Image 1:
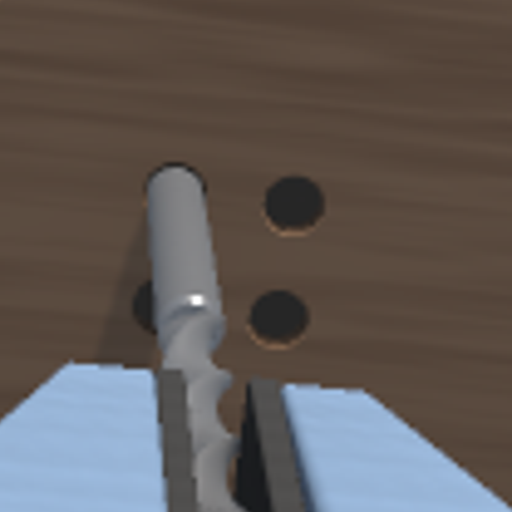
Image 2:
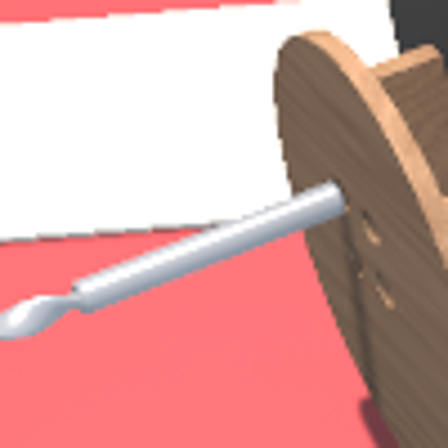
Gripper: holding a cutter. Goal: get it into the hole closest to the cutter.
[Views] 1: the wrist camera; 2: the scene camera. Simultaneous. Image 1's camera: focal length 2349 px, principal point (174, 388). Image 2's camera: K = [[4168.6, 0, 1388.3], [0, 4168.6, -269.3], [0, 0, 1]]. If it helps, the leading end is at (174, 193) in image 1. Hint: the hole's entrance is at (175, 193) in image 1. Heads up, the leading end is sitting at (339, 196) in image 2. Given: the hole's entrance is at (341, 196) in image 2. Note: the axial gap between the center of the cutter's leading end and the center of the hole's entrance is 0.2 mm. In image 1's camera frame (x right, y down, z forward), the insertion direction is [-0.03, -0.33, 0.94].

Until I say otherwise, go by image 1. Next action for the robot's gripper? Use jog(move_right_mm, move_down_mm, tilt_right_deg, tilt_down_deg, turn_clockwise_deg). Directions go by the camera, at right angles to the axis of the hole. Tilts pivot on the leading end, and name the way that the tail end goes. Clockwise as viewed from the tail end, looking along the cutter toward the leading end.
jog(0.0, 0.0, 0, 0, 0)

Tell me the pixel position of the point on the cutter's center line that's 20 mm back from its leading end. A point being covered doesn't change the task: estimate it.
(186, 294)

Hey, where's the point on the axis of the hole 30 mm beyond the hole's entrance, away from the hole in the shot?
(194, 354)

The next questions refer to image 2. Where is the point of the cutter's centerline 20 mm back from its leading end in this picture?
(138, 275)

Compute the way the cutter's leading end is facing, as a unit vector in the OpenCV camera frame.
[0.82, -0.31, 0.48]

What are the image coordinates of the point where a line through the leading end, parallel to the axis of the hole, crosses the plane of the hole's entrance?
(341, 196)

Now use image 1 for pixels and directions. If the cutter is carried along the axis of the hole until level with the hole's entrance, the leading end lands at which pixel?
(174, 193)
